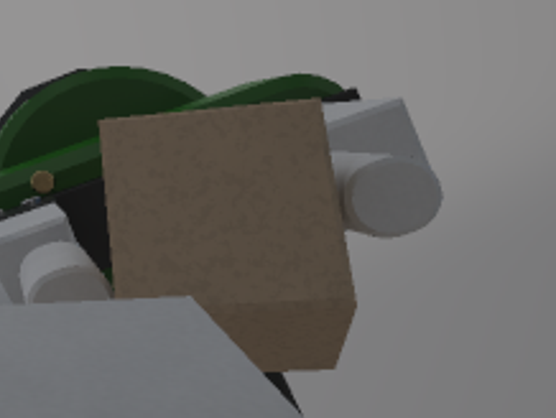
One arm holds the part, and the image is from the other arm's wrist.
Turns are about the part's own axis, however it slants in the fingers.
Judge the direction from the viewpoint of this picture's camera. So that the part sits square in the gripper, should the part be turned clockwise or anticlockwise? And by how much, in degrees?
16° anticlockwise

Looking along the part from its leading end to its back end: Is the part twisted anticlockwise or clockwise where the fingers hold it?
Clockwise

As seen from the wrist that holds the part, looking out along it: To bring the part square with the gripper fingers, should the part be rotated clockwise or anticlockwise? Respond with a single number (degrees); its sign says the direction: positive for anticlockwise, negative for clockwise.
-16

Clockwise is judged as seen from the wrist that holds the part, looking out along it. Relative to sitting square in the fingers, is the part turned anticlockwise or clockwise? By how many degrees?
16° anticlockwise
